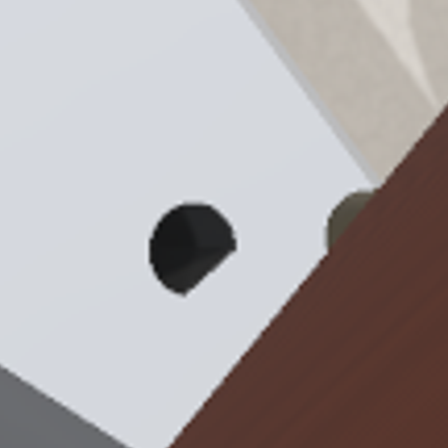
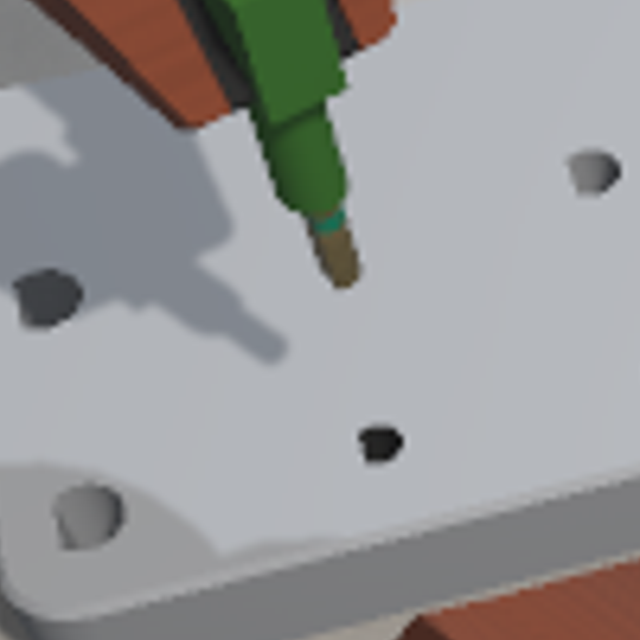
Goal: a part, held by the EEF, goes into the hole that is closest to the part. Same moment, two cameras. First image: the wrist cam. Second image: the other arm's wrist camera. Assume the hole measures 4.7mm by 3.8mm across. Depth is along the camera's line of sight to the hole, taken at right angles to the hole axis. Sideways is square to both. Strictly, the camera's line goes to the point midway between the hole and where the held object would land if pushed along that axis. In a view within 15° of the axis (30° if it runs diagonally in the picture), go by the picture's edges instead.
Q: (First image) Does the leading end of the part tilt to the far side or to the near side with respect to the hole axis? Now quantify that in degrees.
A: Unclear from this view: probably between 30.0° to the near side and 5.0° to the far side. I'd look again from closer, or from another side.
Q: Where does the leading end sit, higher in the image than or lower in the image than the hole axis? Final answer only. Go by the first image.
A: Higher
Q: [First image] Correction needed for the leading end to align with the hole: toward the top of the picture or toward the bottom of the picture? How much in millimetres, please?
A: Down, 0.8 mm
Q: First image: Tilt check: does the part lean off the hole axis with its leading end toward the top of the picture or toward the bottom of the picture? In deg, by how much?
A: Unclear from this view: probably between 17.0° up and 18.0° down. A closer look or another angle would help.
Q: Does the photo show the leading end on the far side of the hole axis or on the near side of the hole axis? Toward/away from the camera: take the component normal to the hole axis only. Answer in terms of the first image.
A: Near side
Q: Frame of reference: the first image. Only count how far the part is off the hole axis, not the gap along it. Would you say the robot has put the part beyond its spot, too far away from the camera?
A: No
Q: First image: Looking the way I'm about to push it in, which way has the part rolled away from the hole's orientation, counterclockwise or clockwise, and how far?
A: Counterclockwise, 18.3°.
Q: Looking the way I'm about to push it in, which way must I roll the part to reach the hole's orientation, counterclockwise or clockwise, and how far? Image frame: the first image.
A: Clockwise, 18.3°.
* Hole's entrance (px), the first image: [192, 249]
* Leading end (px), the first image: [365, 236]
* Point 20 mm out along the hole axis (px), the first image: [347, 254]
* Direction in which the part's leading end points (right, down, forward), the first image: [-0.49, 0.13, 0.86]
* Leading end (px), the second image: [339, 273]
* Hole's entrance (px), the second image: [377, 444]
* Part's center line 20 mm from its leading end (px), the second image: [289, 117]
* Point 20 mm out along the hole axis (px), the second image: [335, 314]
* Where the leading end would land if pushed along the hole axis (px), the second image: [391, 437]
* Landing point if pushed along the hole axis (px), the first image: [171, 233]
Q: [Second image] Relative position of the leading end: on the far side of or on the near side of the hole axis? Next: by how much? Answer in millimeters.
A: Far side, 0.3 mm
